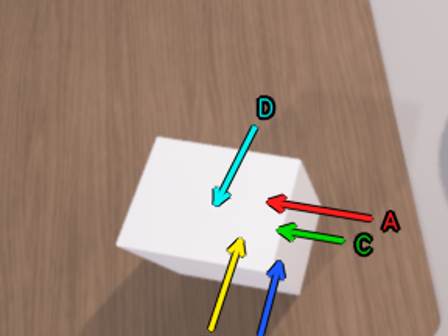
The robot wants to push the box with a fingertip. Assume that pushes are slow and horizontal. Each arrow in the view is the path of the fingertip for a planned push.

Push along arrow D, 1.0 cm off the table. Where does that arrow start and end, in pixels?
From (254, 127) to (216, 203)

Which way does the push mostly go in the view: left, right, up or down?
down

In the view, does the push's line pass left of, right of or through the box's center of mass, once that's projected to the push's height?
Left of it

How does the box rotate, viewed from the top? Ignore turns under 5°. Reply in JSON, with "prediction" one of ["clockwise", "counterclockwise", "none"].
{"prediction": "counterclockwise"}
